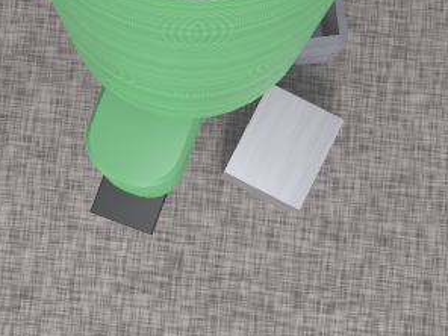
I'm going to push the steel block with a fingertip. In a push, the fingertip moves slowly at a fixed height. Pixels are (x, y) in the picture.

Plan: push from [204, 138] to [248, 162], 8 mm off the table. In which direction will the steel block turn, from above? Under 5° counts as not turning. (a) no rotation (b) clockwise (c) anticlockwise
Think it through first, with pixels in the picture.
In the picture, it goes mostly right.
The center of mass is at [279, 150].
The push's line passes below the center of mass.
Pushing right, below the center of mass, turns it counterclockwise.
Answer: c
